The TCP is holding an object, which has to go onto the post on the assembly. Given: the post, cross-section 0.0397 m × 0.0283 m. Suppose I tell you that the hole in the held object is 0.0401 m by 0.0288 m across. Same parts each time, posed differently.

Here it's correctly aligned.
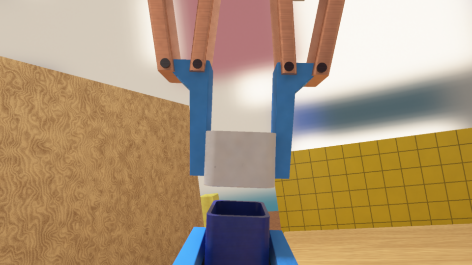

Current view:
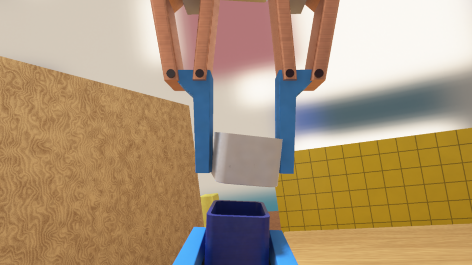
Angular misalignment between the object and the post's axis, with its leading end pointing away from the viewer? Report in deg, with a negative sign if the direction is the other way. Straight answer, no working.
3
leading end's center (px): (240,178)
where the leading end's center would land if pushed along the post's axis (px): (239,202)
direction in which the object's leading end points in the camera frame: [-0.11, 0.99, -0.01]

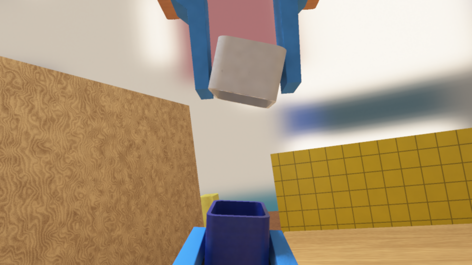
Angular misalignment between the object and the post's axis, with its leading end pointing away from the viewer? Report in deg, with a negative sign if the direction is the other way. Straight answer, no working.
5
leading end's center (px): (241,99)
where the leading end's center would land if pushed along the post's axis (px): (238,207)
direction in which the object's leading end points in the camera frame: [-0.20, 0.98, 0.01]

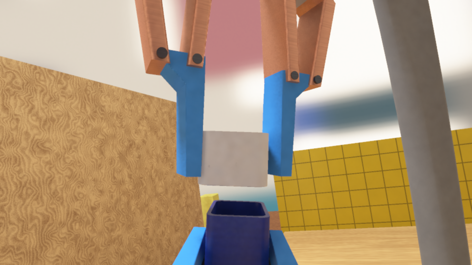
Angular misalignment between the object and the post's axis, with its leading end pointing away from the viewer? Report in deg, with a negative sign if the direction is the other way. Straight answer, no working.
0
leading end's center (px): (233,181)
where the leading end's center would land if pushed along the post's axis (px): (232,206)
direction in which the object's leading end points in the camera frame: [-0.03, 1.00, -0.07]

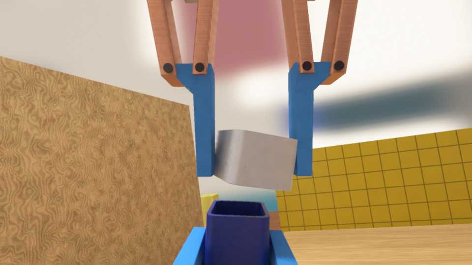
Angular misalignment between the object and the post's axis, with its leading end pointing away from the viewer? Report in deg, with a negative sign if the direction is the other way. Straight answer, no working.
0
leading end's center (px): (247,181)
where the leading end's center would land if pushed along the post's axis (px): (246,206)
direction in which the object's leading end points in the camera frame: [-0.15, 0.99, -0.07]

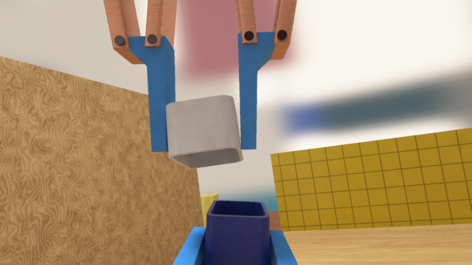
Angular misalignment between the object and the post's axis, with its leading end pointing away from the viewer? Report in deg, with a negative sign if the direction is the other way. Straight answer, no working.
-12
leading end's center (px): (210,159)
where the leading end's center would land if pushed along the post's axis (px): (208,207)
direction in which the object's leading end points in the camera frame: [0.13, 0.96, -0.27]

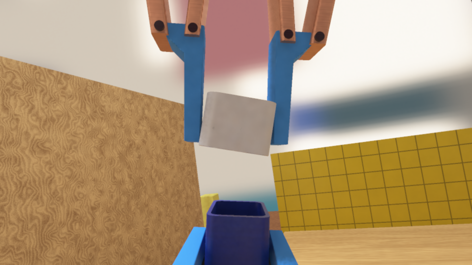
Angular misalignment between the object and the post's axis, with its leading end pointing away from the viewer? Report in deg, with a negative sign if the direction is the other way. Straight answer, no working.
0
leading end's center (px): (231,150)
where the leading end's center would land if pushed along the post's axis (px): (229,207)
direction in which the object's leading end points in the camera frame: [-0.15, 0.99, -0.06]

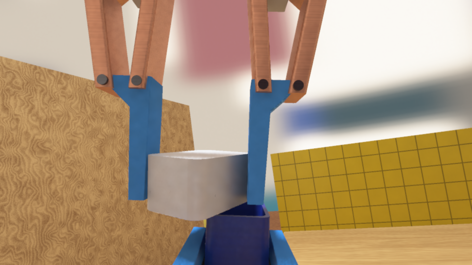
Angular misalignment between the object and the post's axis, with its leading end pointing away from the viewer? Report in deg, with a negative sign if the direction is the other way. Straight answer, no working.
4
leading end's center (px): (200,204)
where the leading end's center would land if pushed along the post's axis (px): (200,209)
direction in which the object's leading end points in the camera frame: [-0.02, 1.00, 0.01]
